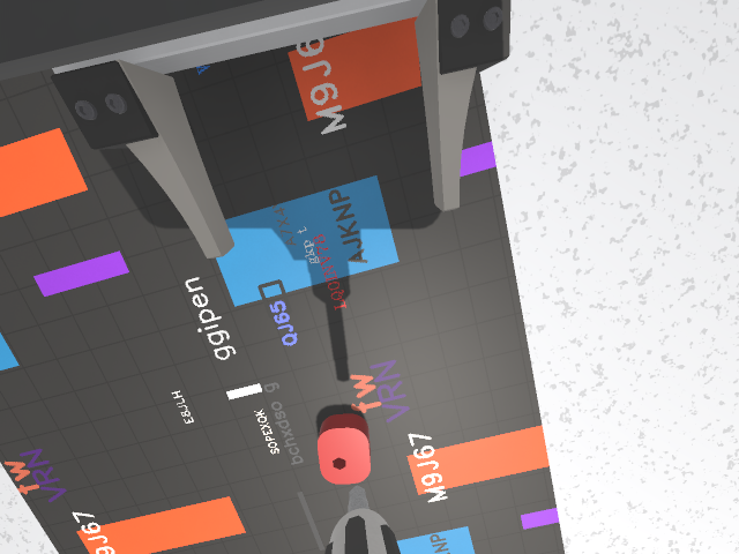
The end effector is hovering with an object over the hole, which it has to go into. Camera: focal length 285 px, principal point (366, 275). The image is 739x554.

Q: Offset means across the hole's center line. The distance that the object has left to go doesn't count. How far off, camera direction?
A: 17 mm too close to the camera.
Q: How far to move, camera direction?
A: 17 mm away from the camera.
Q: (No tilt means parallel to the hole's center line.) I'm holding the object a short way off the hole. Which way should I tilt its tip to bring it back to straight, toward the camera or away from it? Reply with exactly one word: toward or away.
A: toward
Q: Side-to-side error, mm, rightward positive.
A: 9 mm
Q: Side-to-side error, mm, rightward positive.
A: 9 mm
